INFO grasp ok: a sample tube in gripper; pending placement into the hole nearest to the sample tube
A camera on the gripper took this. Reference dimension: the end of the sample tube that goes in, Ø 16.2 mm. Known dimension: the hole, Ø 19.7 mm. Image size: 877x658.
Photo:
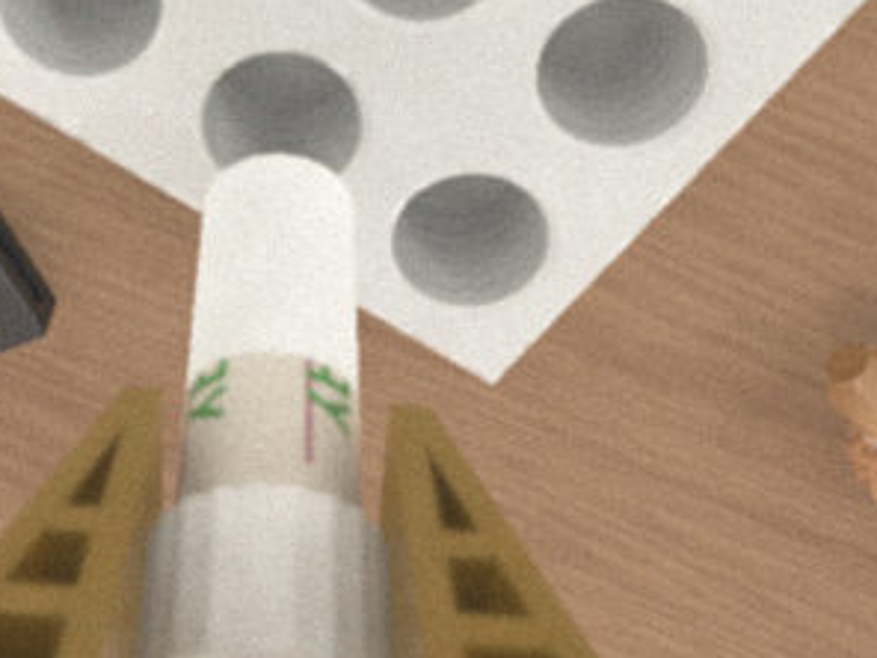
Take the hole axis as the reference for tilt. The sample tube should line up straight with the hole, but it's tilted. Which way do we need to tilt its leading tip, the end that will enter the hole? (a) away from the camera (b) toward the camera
a
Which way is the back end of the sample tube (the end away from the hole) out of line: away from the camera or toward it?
Away from the camera
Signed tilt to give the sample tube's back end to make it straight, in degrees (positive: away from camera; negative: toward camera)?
-14°
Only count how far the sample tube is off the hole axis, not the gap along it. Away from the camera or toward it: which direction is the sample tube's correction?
Toward the camera.
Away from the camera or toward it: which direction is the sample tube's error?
Away from the camera.
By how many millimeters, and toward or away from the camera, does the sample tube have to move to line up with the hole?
2 mm toward the camera.
